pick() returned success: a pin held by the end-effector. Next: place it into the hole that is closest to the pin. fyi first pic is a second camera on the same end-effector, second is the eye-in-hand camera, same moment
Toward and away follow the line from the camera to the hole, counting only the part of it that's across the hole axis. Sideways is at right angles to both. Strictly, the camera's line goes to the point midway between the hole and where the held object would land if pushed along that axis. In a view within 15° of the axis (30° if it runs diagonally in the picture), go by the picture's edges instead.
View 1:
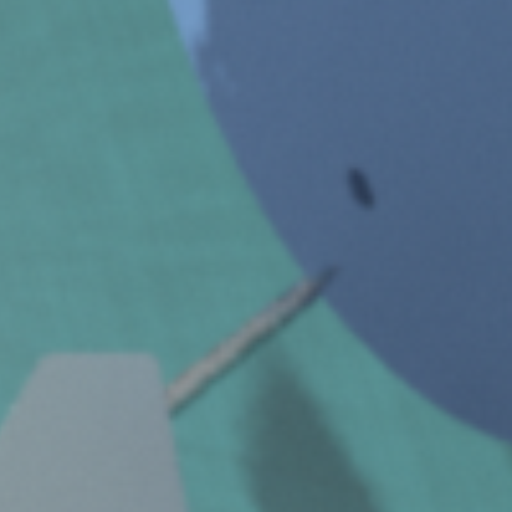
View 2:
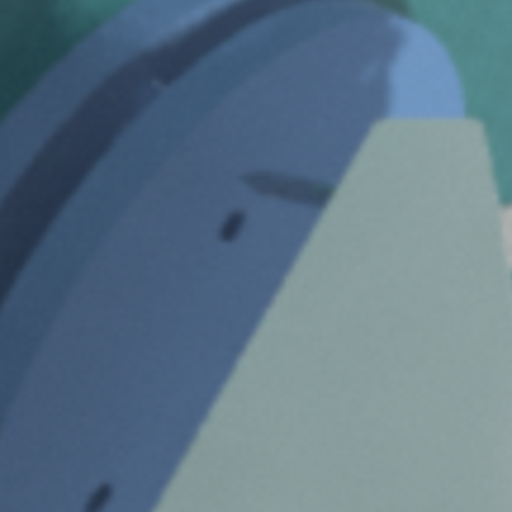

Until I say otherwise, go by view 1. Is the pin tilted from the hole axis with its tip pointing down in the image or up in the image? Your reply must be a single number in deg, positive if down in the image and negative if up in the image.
-13
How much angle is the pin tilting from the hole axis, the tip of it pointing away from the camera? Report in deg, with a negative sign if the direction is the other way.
-16
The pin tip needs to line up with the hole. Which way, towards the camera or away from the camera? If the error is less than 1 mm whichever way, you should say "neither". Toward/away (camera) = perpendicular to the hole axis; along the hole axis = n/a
Towards
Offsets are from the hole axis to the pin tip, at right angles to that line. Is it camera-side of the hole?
No.
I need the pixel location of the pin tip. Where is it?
(338, 266)
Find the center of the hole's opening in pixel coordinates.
(359, 189)
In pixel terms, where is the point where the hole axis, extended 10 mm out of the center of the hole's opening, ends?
(248, 239)
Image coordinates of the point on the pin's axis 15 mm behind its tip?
(182, 391)
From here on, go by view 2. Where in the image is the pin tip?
(240, 177)
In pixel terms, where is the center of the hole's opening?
(233, 227)
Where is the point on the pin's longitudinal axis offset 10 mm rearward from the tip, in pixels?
(319, 194)
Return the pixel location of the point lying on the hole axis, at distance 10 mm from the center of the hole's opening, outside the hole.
(317, 277)
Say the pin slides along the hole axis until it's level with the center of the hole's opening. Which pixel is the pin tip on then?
(227, 169)
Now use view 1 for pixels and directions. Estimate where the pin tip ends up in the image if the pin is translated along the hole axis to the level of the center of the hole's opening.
(355, 258)
